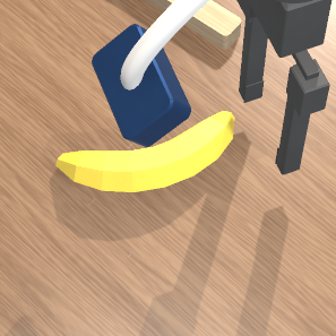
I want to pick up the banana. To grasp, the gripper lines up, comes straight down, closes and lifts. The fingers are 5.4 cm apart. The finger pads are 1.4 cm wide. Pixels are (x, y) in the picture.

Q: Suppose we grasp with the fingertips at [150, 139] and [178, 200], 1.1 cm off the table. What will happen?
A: It's held firmly, and lifts cleanly.
